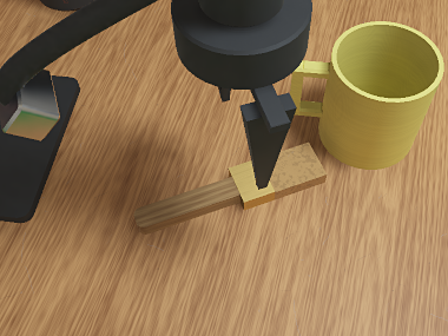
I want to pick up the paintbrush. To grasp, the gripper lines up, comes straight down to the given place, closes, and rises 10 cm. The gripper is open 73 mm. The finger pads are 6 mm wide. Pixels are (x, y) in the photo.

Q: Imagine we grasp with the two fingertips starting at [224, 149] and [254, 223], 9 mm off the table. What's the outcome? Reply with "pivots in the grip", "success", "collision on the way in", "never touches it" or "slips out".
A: success
